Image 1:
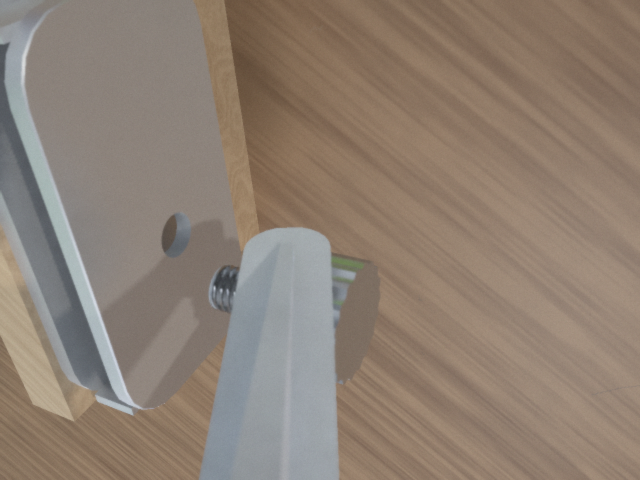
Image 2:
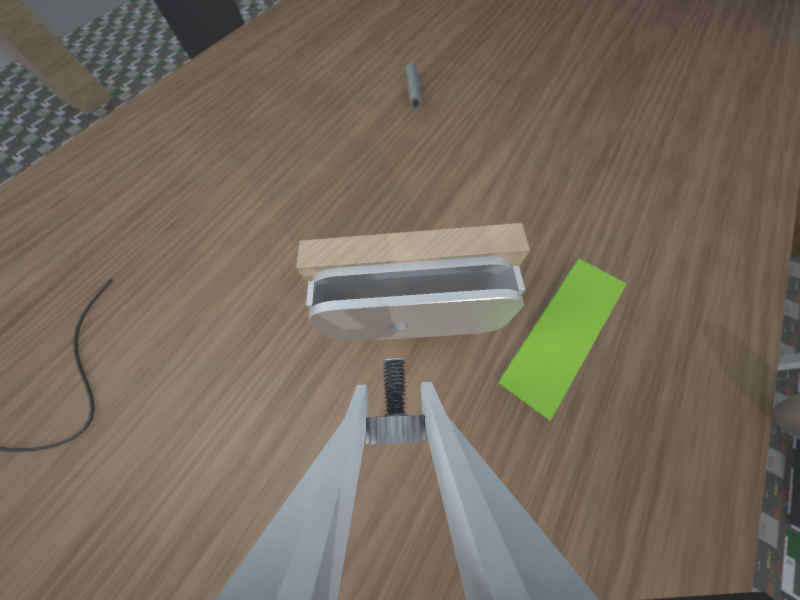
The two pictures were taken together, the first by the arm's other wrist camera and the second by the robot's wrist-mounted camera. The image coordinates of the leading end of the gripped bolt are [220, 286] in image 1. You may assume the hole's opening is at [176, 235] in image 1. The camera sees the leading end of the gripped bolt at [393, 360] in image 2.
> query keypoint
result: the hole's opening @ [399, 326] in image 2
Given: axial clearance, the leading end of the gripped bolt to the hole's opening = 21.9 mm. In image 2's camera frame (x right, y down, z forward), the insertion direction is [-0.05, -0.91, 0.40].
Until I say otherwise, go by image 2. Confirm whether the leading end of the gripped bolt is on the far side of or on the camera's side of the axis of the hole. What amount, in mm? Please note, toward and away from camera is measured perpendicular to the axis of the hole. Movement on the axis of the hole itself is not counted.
Camera's side, 11.6 mm
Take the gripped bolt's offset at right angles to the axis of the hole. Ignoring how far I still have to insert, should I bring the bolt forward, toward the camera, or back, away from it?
I should bring it back.
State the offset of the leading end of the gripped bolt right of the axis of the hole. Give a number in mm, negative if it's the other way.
-3.8
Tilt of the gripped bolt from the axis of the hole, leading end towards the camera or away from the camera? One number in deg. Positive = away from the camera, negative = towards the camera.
-1.2
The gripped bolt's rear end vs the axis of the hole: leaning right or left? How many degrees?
Left, 0.5°
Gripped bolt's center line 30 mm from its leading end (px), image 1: [329, 314]
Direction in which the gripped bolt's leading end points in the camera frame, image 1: [-0.90, -0.19, 0.38]
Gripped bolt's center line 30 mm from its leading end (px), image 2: [395, 423]
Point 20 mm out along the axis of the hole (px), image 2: [400, 360]
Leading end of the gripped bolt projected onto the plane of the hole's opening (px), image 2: [392, 320]
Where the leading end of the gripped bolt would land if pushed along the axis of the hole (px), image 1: [152, 268]
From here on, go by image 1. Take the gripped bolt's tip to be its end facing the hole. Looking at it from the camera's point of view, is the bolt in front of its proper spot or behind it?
front
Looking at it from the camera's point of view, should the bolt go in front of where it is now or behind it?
behind
